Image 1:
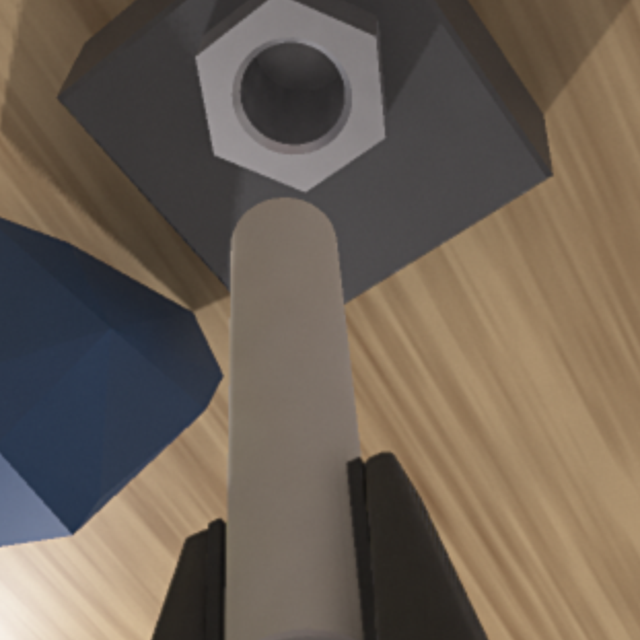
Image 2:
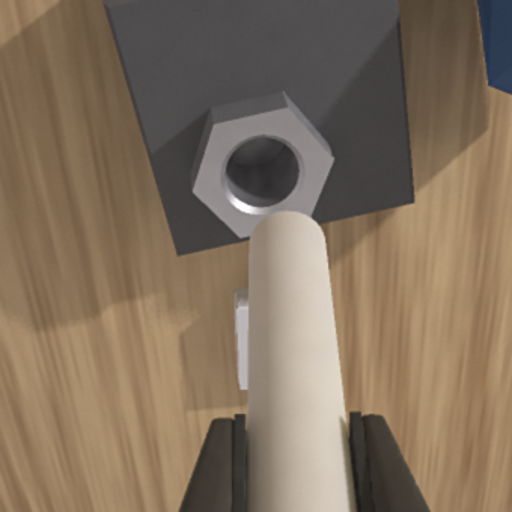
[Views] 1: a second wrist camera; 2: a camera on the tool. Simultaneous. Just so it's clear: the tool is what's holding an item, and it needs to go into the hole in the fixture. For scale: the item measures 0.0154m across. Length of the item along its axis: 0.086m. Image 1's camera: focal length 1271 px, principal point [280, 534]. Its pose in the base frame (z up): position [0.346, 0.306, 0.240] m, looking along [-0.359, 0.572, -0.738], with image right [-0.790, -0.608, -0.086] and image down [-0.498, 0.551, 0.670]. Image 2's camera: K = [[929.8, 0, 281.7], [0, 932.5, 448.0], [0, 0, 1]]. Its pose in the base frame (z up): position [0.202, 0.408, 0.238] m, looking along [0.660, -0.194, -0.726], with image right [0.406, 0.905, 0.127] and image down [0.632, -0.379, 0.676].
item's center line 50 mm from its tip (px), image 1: [294, 457]
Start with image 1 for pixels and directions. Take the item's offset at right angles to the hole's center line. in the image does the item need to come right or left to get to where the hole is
left
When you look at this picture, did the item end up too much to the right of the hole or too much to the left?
right
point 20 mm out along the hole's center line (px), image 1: [281, 151]
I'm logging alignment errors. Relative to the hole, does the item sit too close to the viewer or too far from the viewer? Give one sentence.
It sits too far from the viewer.
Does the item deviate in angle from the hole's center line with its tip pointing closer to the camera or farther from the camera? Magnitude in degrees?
farther, 2 degrees
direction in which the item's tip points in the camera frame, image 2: [-0.02, -0.66, 0.75]
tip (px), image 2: [287, 246]
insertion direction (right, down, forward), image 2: [-0.13, -0.68, 0.73]
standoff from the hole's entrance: 40.7 mm
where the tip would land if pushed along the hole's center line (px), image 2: [264, 155]
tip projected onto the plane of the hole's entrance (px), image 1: [304, 125]
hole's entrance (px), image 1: [291, 98]
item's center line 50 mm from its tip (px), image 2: [295, 401]
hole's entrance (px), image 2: [263, 175]
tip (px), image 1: [284, 246]
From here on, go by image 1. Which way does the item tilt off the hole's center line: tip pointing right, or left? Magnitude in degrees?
left, 6 degrees
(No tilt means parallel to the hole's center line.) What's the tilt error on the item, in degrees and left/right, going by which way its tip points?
6° left
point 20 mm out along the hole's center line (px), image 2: [273, 218]
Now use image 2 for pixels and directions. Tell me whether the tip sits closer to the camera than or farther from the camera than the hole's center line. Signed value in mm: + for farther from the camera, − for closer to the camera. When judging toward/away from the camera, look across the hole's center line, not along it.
-5.0
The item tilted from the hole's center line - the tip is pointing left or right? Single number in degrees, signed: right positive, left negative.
5
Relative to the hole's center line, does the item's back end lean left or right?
left
